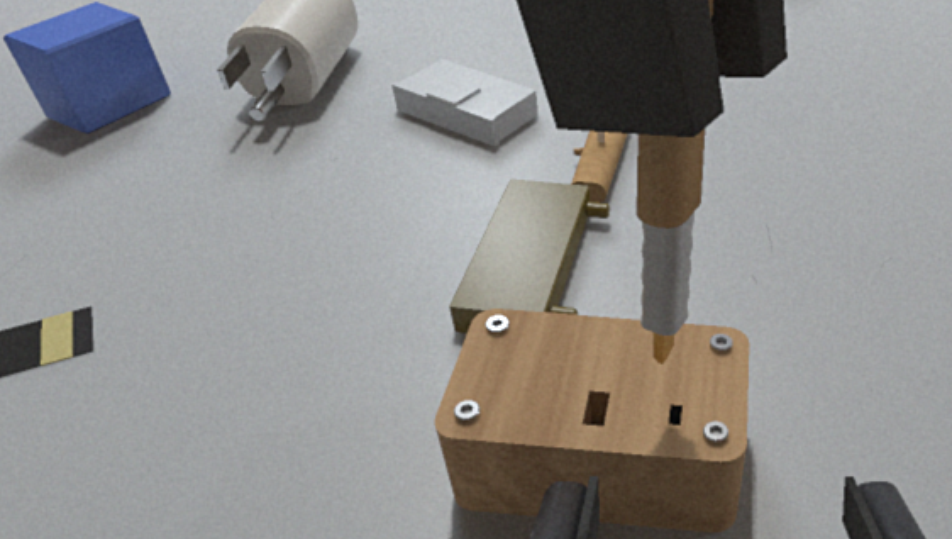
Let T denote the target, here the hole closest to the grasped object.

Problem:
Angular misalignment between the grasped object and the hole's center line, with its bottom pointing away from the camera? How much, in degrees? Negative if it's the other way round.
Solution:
-2

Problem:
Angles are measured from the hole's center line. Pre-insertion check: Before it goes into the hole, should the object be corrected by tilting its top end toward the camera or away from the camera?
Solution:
Its top end should be tilted 2° toward the camera.

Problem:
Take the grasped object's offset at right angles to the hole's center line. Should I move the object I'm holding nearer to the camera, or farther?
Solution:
I should move it nearer.

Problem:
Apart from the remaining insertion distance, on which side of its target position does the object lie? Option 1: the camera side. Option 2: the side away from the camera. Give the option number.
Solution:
2

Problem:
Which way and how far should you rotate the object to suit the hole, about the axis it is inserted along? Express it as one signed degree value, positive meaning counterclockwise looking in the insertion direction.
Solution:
+21°

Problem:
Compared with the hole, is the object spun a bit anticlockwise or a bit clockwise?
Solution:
clockwise

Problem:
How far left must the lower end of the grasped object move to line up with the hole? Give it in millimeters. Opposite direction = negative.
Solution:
-2.5

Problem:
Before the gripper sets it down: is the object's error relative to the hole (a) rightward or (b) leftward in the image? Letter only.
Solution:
b
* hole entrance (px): (675, 414)
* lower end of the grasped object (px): (663, 360)
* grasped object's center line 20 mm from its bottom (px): (666, 267)
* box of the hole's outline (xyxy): [667, 404, 682, 425]
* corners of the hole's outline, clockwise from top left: (670, 404), (682, 405), (680, 425), (667, 424)
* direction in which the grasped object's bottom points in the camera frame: [-0.04, 0.76, 0.65]
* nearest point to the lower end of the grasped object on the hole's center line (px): (677, 372)
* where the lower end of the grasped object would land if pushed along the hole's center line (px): (661, 403)
